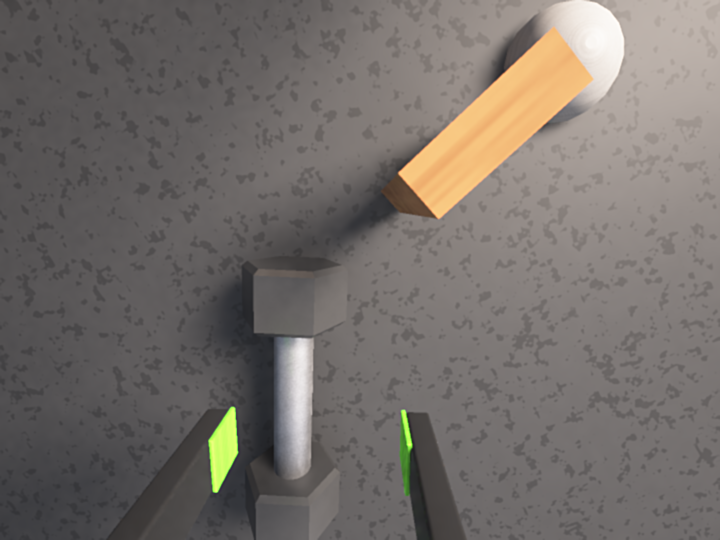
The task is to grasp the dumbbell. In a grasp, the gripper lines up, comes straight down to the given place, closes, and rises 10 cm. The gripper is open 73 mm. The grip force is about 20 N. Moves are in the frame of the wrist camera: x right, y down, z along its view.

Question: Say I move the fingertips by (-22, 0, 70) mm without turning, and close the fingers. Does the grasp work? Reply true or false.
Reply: true

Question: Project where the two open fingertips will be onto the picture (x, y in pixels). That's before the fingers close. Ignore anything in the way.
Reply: (240, 380) and (352, 381)
